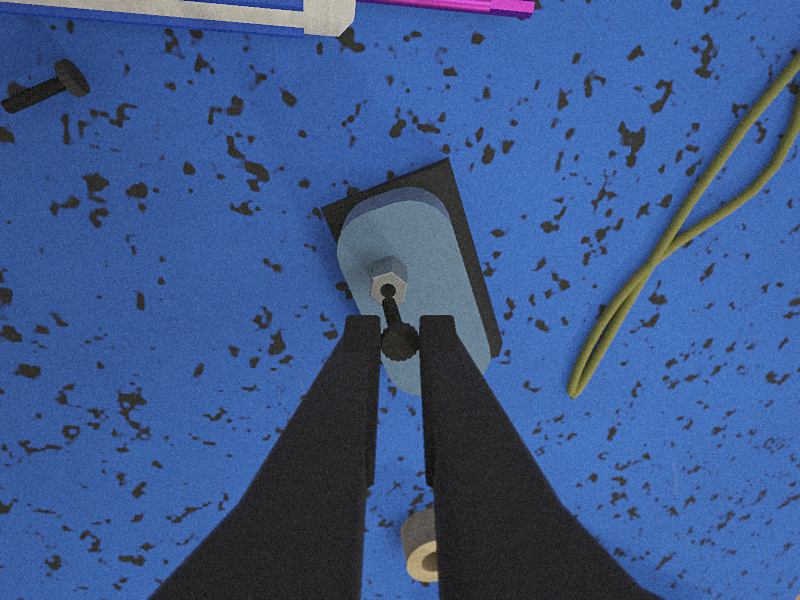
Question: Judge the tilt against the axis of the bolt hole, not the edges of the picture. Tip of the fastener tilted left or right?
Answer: Left

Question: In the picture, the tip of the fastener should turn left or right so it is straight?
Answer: right

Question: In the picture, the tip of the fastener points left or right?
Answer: left

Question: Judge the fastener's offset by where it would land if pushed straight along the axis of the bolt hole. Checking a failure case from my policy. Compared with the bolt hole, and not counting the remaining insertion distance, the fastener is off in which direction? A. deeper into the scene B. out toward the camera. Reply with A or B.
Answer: B
